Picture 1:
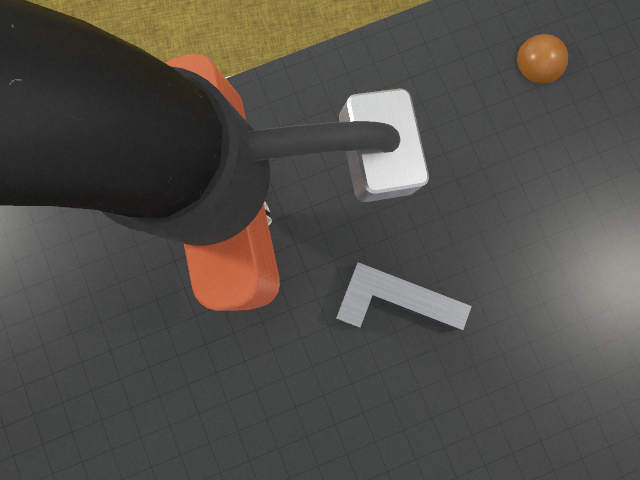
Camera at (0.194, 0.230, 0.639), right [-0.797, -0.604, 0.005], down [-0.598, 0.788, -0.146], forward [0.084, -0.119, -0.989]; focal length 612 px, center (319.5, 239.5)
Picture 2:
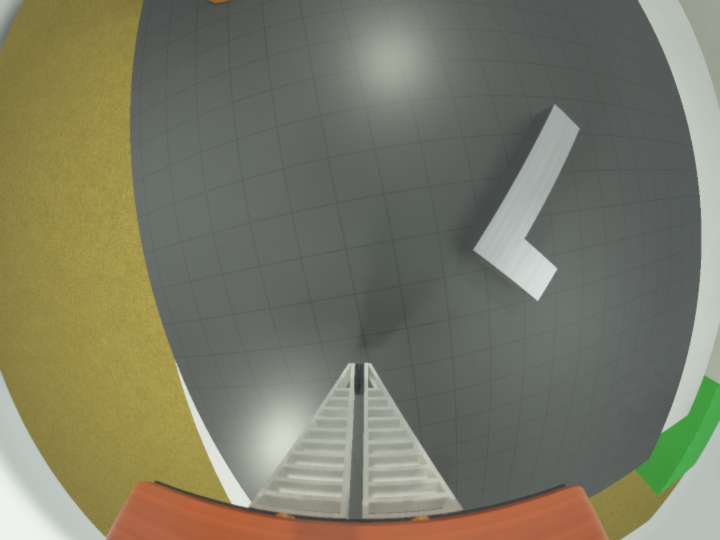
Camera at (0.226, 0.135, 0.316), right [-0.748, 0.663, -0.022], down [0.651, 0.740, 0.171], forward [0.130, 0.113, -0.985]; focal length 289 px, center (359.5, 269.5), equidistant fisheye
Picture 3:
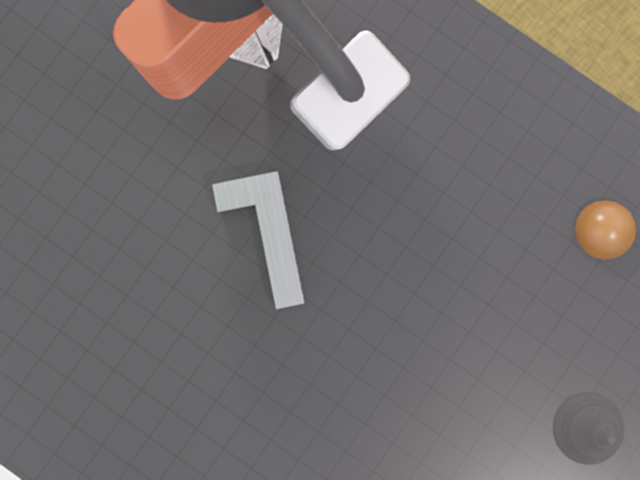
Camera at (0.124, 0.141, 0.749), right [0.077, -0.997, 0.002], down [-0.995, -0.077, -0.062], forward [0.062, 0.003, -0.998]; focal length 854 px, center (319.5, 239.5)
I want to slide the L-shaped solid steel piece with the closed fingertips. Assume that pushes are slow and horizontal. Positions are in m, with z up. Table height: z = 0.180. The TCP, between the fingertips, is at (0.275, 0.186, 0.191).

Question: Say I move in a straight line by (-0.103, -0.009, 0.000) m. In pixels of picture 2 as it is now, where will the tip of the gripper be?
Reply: (511, 216)

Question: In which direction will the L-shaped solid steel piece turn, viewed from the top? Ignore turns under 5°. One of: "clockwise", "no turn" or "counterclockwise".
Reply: no turn
